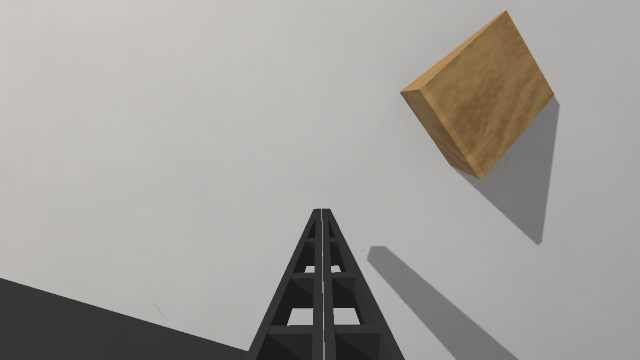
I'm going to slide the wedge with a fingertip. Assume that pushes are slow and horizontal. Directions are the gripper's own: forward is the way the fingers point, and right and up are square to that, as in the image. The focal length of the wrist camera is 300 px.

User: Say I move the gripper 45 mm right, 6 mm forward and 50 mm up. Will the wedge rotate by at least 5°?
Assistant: Yes
